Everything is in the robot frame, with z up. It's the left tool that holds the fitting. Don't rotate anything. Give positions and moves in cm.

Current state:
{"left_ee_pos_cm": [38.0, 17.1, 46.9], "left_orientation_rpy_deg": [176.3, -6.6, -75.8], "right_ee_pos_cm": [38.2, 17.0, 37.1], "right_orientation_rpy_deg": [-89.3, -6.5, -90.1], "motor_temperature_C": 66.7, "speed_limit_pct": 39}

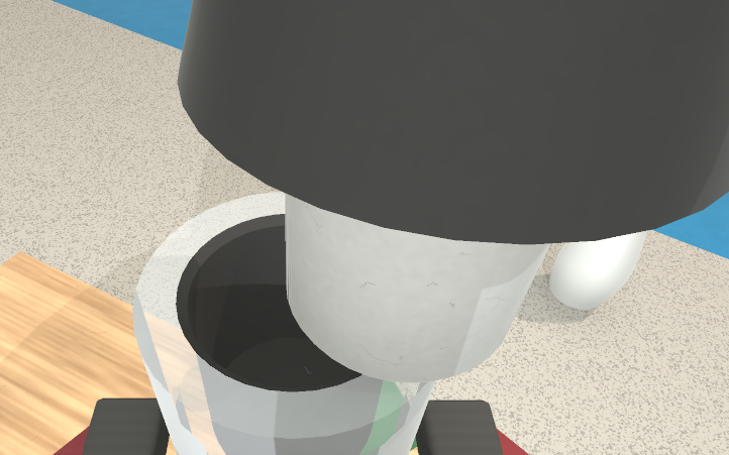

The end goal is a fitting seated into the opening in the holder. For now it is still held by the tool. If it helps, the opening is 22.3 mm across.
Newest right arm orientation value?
[-89.3, -6.5, -90.1]

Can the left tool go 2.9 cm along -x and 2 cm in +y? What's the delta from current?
[-2.9, 2.0, 0.0]
